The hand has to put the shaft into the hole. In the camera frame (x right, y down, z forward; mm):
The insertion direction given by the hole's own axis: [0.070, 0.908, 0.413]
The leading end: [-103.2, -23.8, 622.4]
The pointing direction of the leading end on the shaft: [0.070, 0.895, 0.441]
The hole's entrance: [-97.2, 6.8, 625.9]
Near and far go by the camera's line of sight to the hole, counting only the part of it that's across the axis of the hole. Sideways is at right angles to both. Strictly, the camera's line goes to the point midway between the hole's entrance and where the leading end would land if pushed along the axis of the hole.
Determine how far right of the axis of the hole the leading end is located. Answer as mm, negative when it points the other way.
-2.0
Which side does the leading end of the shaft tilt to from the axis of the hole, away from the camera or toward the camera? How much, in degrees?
Away, 1.7°
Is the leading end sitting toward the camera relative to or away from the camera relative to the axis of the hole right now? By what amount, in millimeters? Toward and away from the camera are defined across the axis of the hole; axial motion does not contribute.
Away, 10.0 mm
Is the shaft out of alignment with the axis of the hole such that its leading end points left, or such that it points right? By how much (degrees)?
Right, 0.4°
